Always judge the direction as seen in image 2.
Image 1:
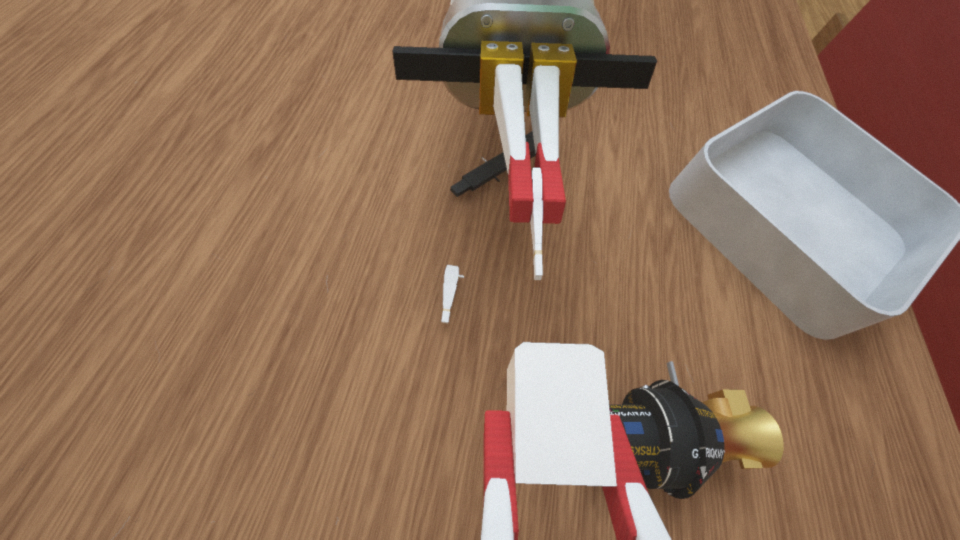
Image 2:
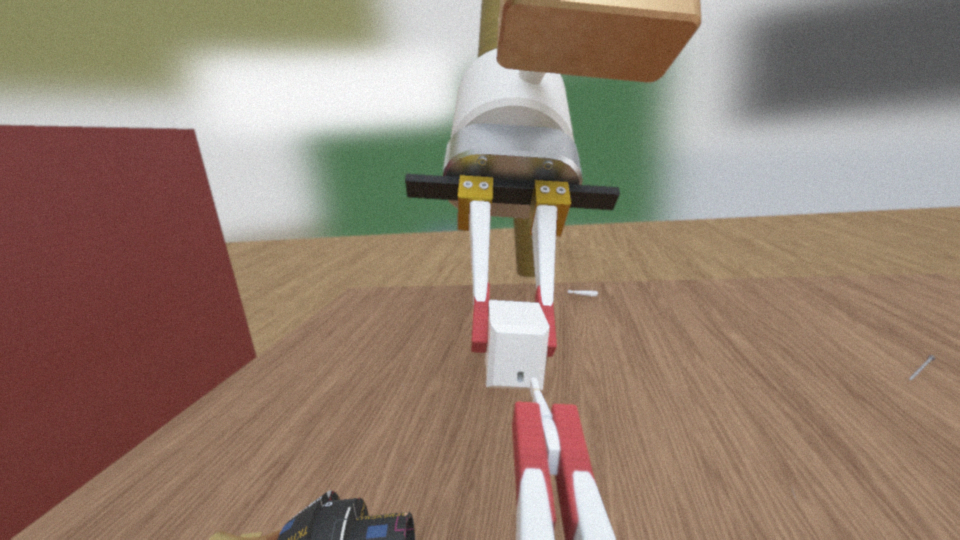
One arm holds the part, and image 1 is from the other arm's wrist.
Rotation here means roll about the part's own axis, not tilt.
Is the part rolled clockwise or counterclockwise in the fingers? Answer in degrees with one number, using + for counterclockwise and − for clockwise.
0
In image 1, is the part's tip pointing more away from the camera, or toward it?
toward
